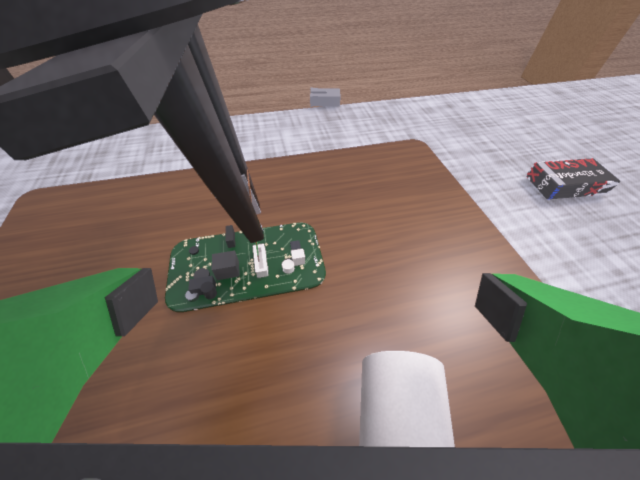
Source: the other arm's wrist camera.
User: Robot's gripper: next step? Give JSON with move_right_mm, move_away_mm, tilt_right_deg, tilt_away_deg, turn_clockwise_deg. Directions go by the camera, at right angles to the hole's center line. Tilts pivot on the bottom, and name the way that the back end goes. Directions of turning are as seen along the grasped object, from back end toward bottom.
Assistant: {"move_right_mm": 0.4, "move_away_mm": 2.8, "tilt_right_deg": -5, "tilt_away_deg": -7, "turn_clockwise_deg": 0}
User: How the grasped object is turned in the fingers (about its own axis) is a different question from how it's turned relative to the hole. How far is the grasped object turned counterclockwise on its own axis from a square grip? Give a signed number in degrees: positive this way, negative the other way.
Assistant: 0
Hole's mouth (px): [259, 257]
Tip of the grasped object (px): [257, 252]
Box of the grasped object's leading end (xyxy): [256, 244, 259, 261]
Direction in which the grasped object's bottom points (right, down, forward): [-0.06, 0.73, 0.68]
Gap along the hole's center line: 7.7 mm
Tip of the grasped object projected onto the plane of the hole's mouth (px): [260, 262]
